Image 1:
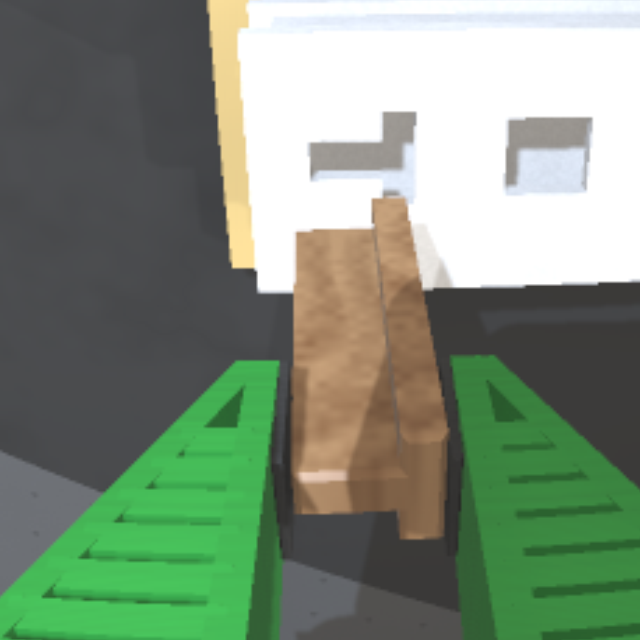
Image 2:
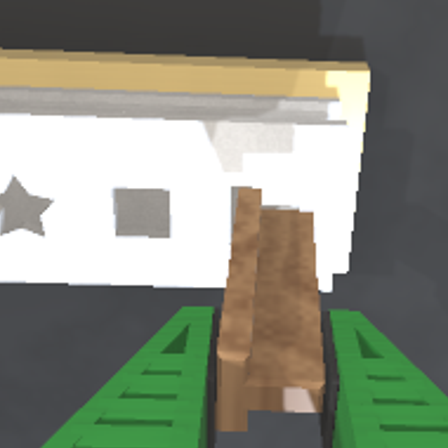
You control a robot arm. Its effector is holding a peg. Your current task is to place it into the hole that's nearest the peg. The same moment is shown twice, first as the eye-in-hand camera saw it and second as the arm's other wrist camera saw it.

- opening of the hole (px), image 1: x=362, y=160
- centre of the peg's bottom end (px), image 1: x=350, y=244
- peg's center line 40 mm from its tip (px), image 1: x=367, y=458
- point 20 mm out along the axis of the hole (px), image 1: x=364, y=236
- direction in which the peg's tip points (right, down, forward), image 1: [-0.05, -0.45, 0.89]
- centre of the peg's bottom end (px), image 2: x=275, y=220
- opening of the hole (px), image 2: x=264, y=217
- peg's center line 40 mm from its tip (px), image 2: x=270, y=370
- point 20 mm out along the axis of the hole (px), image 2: x=264, y=272
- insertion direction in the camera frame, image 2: [-0.01, -0.46, 0.89]
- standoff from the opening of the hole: 11.6 mm
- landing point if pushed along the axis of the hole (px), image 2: x=273, y=191
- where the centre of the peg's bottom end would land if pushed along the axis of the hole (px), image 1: x=350, y=200
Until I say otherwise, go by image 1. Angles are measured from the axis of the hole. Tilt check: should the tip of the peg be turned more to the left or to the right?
right
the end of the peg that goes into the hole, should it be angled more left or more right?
right
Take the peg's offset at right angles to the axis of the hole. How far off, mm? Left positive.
1.7 mm
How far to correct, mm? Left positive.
-1.7 mm
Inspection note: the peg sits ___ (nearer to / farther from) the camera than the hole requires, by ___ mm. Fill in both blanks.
Farther from, 6.2 mm
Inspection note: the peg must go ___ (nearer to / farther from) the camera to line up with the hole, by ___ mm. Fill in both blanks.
Nearer to, 6.2 mm
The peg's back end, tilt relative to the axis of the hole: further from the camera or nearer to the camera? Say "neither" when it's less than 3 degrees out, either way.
neither
